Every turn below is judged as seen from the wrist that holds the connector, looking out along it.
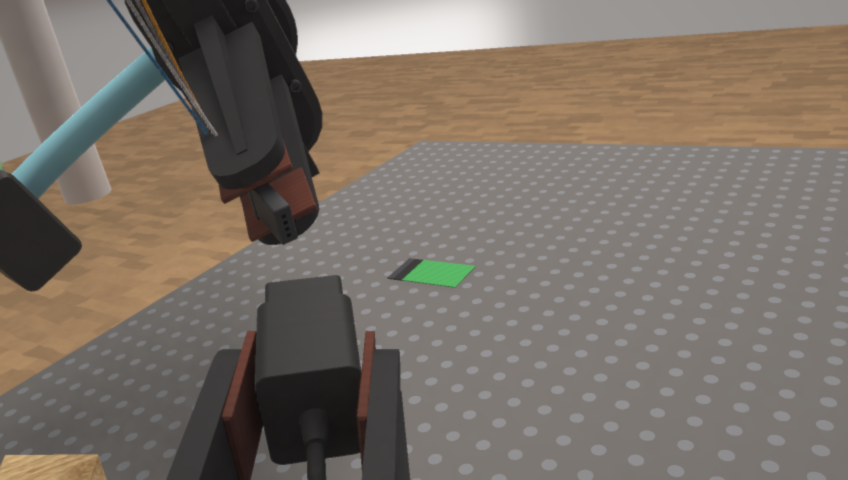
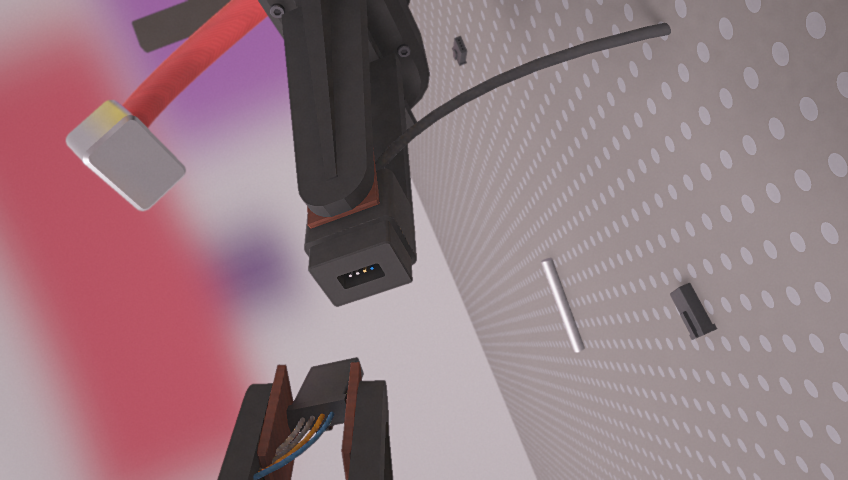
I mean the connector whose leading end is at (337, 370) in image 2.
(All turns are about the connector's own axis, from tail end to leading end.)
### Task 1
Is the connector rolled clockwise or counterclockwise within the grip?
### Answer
Counterclockwise
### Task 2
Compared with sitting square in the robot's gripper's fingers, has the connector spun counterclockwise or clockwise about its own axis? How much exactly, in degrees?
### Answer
Counterclockwise, 14 degrees
